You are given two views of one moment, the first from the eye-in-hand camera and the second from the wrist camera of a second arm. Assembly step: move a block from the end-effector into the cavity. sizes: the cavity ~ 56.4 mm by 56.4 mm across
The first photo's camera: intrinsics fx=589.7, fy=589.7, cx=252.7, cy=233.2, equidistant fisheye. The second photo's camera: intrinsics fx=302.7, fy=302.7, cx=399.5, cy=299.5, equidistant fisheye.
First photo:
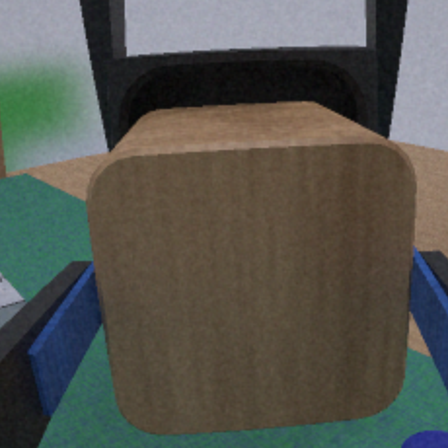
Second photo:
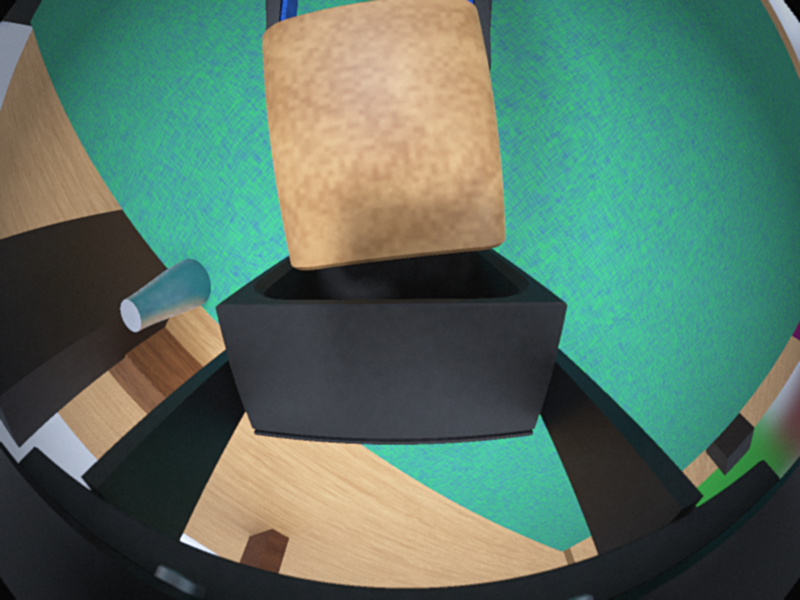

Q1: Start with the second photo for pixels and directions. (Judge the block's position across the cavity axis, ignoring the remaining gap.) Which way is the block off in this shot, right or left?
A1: It's off to the right.

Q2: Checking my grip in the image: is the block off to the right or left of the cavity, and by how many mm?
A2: Right, 1.7 mm

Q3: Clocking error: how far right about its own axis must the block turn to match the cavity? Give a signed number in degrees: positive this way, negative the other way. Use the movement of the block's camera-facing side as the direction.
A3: 0

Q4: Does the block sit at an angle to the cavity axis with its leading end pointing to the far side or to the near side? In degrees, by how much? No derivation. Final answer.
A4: far side, 1°

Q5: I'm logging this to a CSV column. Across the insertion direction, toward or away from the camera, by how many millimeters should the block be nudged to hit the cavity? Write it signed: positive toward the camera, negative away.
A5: 3.8

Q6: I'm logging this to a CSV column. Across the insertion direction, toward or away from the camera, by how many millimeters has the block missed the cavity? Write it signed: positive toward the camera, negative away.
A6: -3.8

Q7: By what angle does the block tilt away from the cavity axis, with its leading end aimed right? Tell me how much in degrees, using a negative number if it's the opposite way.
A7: 6

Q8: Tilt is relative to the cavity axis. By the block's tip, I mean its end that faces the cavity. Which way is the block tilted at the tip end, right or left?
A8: Right

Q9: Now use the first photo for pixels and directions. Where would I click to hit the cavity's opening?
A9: (244, 184)

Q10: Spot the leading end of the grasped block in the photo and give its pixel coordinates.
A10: (238, 205)

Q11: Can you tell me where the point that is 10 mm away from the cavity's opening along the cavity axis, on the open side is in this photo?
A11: (242, 195)

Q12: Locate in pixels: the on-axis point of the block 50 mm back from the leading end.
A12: (256, 287)

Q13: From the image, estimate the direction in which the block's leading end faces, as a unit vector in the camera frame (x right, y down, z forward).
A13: [-0.08, -0.31, 0.95]

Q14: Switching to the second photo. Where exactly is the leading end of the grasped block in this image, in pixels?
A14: (398, 238)

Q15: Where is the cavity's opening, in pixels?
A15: (392, 259)

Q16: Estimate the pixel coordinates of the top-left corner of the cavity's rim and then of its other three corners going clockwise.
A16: (244, 296), (317, 243), (472, 241), (537, 294)

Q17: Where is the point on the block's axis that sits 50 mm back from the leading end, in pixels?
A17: (375, 63)

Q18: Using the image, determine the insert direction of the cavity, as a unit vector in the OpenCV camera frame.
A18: [0.01, 0.93, 0.35]

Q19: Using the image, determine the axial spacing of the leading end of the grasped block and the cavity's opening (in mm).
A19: 5.0 mm

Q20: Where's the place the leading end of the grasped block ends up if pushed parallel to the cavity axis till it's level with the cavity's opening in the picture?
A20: (398, 256)

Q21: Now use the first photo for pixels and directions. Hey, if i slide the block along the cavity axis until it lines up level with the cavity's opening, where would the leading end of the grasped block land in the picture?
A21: (239, 199)

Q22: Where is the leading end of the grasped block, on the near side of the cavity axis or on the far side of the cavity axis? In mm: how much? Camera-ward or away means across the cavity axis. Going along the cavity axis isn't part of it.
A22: far side, 4.1 mm

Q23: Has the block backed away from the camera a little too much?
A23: Yes
